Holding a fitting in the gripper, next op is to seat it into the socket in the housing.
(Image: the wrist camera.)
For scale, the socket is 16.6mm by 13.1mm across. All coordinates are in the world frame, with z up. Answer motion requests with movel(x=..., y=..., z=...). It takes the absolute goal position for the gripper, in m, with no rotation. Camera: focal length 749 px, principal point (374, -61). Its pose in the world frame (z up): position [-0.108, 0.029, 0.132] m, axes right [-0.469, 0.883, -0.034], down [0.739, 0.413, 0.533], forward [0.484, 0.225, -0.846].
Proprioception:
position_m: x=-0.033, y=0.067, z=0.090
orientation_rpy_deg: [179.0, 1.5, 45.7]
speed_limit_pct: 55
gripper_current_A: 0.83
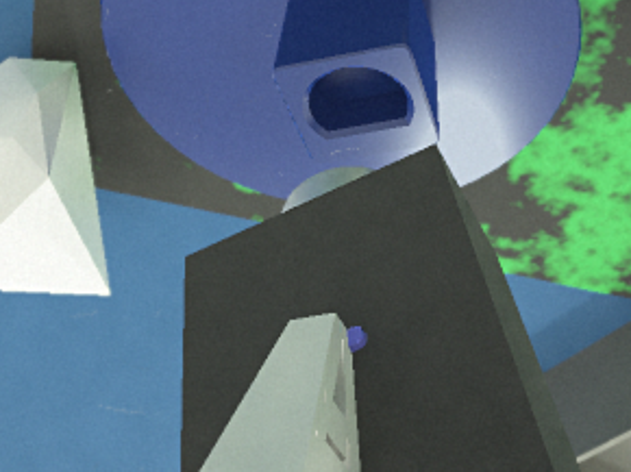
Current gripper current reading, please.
0.83 A

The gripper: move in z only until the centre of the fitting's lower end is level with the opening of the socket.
movel(x=-0.033, y=0.067, z=0.067)
